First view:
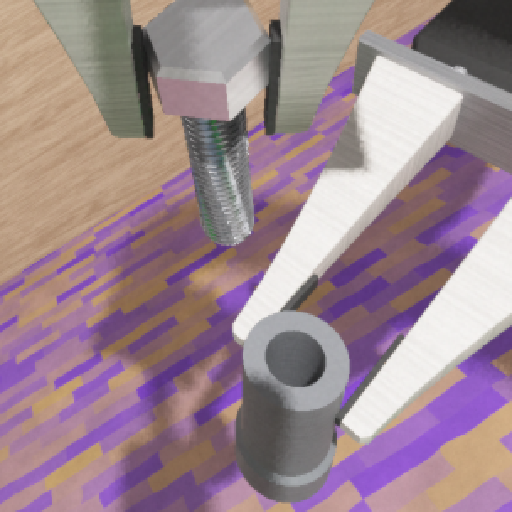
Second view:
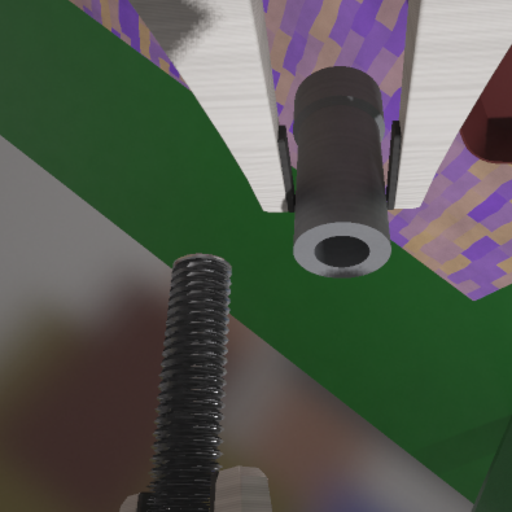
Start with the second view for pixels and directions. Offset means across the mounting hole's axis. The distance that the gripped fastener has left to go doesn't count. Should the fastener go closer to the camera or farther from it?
Farther
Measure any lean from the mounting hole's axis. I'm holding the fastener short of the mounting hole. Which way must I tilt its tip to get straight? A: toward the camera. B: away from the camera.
B
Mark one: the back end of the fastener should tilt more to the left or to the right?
left
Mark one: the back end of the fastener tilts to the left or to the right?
right
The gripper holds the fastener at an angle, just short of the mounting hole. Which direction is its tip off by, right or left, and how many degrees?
Left, 3.4 degrees
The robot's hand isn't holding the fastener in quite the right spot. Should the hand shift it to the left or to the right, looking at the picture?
It should shift it to the right.
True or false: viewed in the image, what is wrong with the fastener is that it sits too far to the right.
False
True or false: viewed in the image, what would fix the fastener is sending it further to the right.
True
